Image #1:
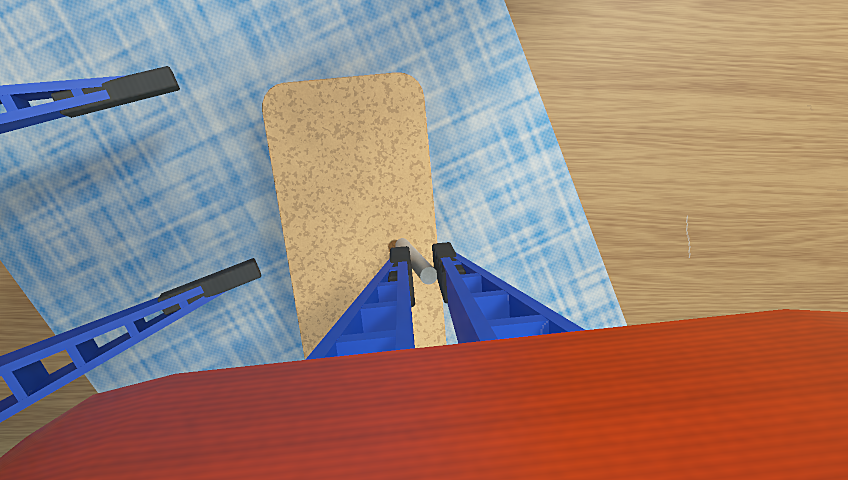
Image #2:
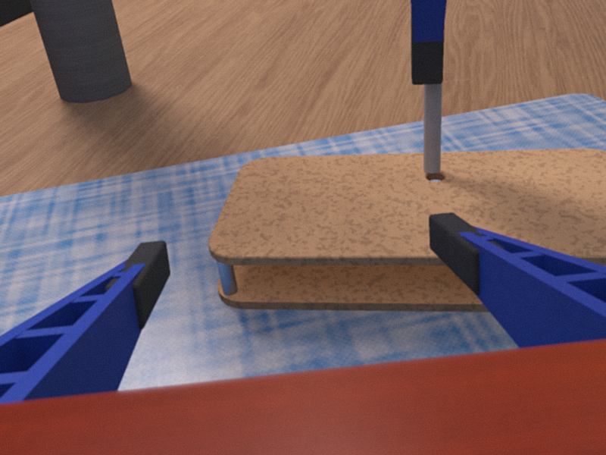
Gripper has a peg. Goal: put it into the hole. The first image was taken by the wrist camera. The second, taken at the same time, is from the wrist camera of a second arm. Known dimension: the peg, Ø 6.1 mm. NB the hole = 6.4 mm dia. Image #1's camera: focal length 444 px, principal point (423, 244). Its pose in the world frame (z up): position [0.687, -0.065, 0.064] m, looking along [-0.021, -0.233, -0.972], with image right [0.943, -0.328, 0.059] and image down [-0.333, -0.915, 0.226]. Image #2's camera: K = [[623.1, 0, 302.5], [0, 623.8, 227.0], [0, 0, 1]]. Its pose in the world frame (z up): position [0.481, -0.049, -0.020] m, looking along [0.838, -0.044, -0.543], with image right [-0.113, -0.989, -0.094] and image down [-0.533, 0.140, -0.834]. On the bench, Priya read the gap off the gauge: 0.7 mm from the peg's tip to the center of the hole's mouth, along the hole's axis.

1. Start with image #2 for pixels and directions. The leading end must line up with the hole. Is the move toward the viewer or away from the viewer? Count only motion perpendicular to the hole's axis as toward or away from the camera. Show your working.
Image #2: leading end at (431, 170), hole at (435, 176)
Image #1: leading end at (402, 244), hole at (395, 247)
Let g be the gap along the axis, d the offset away from image #2's camera, and s the offset to the right in image #2
s ≈ -1.3 mm
In image #2 it looks 2.1 mm out along the axis: 0.88 g + 0.48 d = 2.1
In image #1 it looks 3.1 mm across the axis (right is positive): 1.0 d + 0.07 s = 3.1
Solving: g = 0.6 mm, d = 3.2 mm
Final answer: toward

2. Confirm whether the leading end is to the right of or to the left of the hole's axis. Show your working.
Leading end at (431, 170), hole at (435, 176)
Gap along the axis ≈ 0.7 mm
Pushed straight in, it lands at (431, 172)
Its miss has a component of 3.9 px to the left
Scale that way ≈ 2.87 px/mm
Offset = 3.9 / 2.87 = 1.4 mm
Final answer: left

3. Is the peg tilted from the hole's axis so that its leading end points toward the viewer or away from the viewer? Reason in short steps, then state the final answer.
If it were straight, the peg would be seen about 62° from end-on
It's seen about 71° from end-on
Its rear end leans 71 - 62 = 9° away from the viewer, so its leading end points toward the viewer
Final answer: toward
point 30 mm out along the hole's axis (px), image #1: (394, 265)
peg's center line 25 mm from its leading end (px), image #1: (413, 257)
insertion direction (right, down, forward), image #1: [-0.06, -0.23, 0.97]
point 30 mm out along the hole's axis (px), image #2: (437, 95)
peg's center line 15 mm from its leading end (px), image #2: (432, 129)
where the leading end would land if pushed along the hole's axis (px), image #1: (402, 244)

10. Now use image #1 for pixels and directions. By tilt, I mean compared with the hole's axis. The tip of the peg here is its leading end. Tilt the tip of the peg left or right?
Right

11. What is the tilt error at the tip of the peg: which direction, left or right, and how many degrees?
Left, 10°

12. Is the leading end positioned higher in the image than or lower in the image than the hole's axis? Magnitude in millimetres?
1.5 mm higher

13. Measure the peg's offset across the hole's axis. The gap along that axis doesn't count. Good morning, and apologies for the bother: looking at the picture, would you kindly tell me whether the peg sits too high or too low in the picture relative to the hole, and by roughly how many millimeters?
Too high, by 1.5 mm
